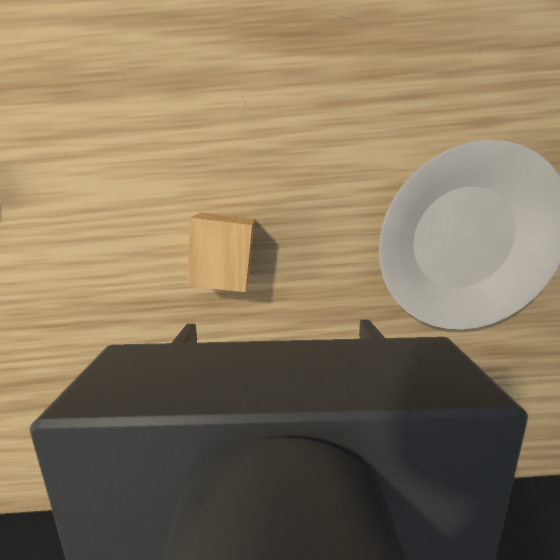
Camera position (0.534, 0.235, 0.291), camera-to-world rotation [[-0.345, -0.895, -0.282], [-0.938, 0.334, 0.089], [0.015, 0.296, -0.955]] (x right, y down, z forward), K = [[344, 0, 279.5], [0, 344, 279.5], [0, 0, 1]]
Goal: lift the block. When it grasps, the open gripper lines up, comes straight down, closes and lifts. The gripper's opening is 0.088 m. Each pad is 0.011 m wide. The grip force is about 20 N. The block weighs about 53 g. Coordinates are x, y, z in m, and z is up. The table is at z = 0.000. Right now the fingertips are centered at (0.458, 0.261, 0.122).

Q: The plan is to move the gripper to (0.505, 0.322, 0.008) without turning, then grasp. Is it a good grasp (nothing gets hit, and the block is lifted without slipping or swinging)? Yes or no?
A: No
